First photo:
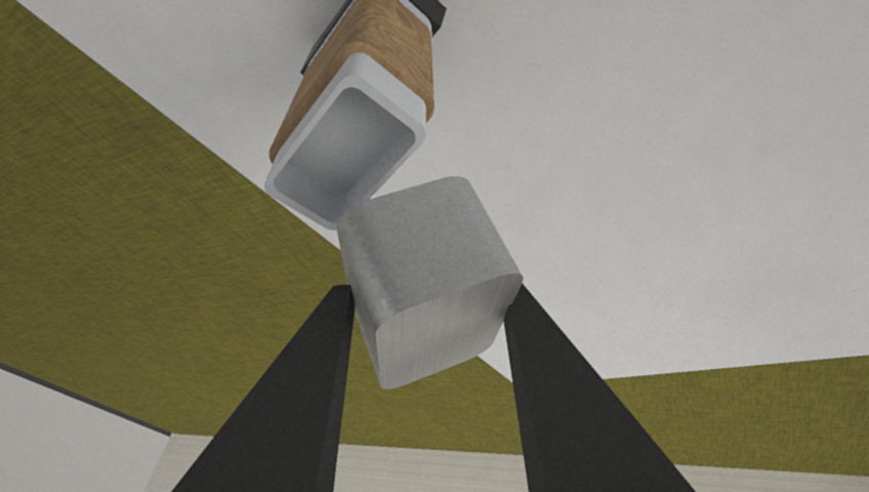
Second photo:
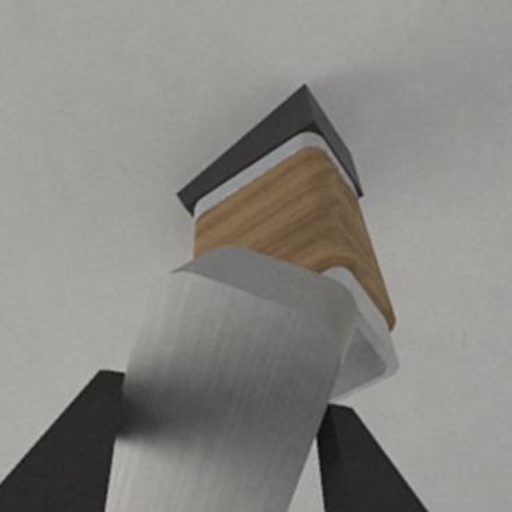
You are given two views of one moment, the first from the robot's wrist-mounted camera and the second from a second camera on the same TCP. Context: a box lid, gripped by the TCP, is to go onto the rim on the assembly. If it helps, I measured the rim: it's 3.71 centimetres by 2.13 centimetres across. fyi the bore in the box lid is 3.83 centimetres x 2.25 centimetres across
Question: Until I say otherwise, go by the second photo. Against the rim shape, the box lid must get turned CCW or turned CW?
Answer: CW
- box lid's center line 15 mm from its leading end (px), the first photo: (430, 308)
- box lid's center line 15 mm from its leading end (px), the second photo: (222, 417)
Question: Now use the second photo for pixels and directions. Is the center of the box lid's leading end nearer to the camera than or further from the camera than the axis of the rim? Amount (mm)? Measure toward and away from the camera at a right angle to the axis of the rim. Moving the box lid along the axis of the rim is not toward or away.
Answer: 16.2 mm nearer
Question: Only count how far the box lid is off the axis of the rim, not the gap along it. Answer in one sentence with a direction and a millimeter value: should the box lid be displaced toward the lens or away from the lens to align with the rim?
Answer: It should be displaced 16.2 mm away from the lens.
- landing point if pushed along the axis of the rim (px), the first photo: (406, 205)
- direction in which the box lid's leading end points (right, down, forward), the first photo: [-0.38, -0.80, 0.46]
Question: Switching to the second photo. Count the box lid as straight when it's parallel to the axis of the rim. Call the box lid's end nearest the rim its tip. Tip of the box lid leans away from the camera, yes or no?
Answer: Yes
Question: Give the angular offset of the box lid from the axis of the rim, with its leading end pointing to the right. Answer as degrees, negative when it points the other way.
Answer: 14
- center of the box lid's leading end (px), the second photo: (247, 381)
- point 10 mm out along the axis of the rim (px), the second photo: (302, 416)
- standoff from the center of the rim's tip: 15.8 mm
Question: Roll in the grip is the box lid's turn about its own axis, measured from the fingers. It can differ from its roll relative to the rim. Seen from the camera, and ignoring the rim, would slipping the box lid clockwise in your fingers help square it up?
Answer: No
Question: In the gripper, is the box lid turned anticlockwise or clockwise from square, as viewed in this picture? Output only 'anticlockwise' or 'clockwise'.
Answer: clockwise
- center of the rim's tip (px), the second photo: (297, 379)
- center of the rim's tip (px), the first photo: (342, 162)
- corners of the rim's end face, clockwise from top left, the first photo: (350, 68), (432, 132), (336, 234), (259, 189)
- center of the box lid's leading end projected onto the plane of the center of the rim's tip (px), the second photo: (244, 321)
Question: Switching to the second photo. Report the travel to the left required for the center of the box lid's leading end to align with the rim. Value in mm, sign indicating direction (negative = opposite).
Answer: -9.0
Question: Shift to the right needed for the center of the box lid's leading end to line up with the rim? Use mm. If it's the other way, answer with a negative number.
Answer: 9.0
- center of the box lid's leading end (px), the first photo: (404, 249)
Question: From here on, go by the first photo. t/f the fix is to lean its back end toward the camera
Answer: true
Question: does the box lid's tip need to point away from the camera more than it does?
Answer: yes
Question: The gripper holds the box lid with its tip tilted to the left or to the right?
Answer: The tip is tilted to the left.
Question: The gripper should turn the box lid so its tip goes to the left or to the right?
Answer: So the tip goes to the right.
